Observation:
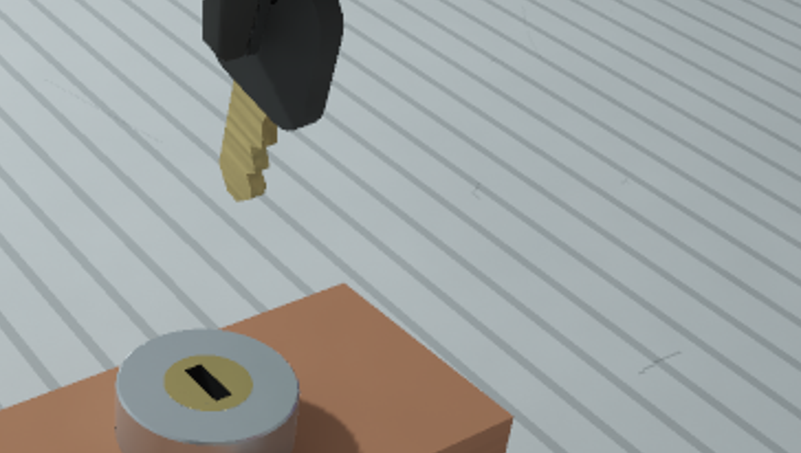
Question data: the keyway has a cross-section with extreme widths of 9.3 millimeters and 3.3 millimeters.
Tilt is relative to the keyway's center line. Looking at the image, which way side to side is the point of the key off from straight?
Left
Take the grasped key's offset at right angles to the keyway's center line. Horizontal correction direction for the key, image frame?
left
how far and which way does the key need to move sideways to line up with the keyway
2.8 mm left
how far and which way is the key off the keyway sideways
2.8 mm right
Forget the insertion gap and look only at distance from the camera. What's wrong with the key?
Too close to the camera.
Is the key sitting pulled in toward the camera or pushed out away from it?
Pulled in toward the camera, 2.4 mm.
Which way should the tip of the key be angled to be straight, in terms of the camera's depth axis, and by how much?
Toward the camera, 13°
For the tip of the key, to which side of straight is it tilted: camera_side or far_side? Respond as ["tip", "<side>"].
["tip", "far_side"]
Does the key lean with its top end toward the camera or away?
toward
